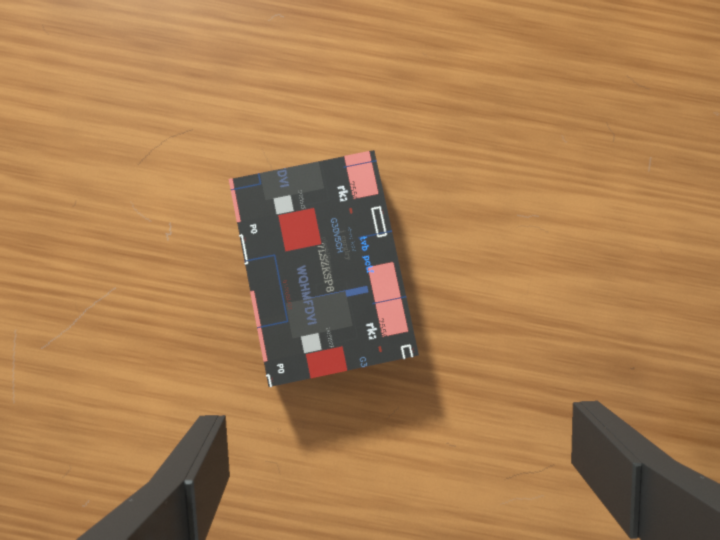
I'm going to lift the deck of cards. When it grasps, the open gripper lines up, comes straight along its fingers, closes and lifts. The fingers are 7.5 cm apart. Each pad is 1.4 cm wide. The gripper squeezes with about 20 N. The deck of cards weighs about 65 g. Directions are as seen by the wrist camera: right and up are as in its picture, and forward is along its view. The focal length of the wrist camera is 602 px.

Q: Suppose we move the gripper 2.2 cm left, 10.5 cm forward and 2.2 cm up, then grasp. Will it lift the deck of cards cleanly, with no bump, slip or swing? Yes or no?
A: Yes

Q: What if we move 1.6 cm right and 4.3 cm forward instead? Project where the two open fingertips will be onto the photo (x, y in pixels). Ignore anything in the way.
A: (315, 403) and (572, 393)

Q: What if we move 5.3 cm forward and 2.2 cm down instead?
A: (266, 466) and (511, 457)
